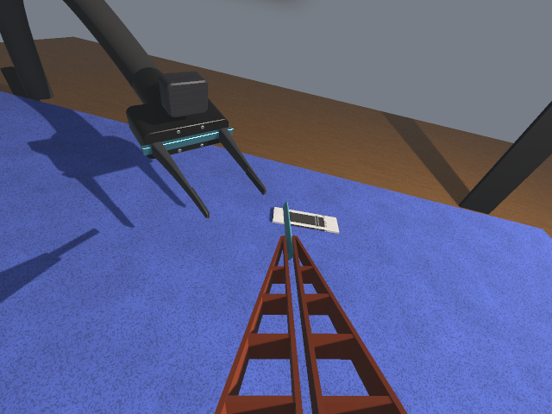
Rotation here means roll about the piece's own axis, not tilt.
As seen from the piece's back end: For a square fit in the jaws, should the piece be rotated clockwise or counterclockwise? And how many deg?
19° counterclockwise

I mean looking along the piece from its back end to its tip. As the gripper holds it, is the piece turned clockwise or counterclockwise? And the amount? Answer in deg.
19° clockwise
